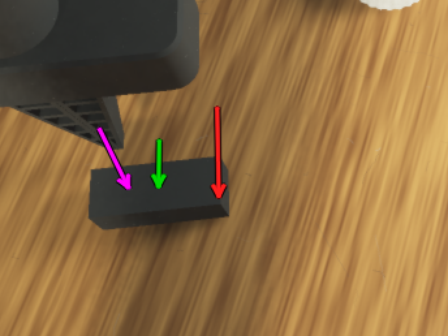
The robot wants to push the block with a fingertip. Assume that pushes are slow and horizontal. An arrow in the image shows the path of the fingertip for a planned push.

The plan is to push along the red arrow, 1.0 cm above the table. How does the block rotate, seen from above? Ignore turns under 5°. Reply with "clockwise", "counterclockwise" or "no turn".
clockwise
